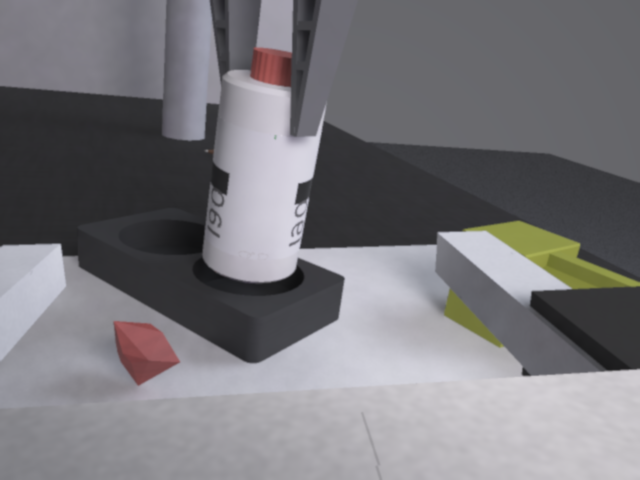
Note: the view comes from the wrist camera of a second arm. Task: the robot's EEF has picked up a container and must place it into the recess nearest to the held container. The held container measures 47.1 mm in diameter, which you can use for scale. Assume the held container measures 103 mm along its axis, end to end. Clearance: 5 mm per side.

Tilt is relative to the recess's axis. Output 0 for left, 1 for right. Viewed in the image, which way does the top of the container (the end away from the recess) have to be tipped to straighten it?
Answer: 0
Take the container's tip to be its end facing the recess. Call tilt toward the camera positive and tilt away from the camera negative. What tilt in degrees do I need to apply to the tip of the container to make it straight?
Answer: +4°
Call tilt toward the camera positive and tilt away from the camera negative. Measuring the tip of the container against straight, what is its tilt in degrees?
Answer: -4°
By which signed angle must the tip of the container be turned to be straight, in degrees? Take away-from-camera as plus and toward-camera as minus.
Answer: -4°
